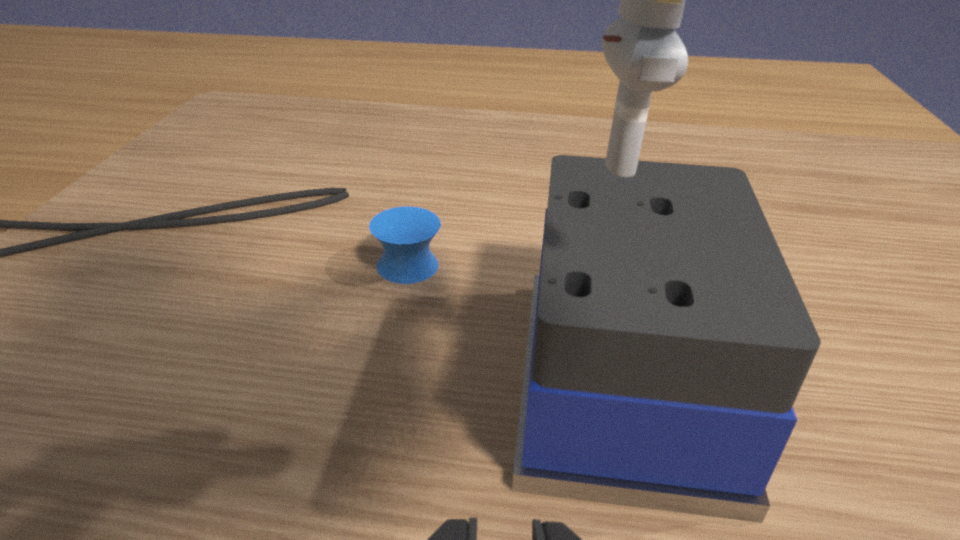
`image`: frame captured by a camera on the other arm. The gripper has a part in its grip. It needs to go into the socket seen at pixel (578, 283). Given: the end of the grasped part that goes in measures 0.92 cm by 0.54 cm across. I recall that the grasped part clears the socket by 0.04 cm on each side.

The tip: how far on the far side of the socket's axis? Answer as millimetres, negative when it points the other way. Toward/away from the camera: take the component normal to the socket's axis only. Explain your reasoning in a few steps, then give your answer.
Tip at (619, 169), socket at (578, 283)
Gap along the axis ≈ 27.4 mm
Pushed straight in, it lands at (602, 272)
Its miss has a component of 15.4 px further from the camera
Scale that way ≈ 2.47 px/mm
Offset = 15.4 / 2.47 = 6.2 mm
Answer: 6.2
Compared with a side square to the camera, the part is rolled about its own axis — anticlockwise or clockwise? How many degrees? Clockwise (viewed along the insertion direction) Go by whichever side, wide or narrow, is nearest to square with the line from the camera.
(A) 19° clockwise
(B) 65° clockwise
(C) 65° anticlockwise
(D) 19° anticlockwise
D
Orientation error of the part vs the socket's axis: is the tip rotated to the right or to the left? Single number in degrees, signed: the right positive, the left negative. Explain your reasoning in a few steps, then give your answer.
Tip at (619, 169)
30 mm back along its center line: (647, 21)
If it were straight, that would be at (643, 24)
The difference has a component of 4.0 px to the right
At about 5.42 px/mm, that's 4.0 / 5.42 = 0.7 mm
Its top leans asin(0.7 / 30) = 1° that way, so its tip points to the left
Answer: -1
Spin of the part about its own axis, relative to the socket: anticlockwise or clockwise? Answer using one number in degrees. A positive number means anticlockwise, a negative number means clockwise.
12
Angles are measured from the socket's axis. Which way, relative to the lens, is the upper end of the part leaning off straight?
Away from the lens
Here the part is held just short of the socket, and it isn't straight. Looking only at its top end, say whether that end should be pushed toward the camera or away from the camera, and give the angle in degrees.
Toward the camera, 5°
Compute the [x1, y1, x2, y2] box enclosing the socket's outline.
[564, 271, 591, 297]
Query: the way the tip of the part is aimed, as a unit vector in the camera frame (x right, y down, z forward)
[-0.06, 0.85, 0.52]
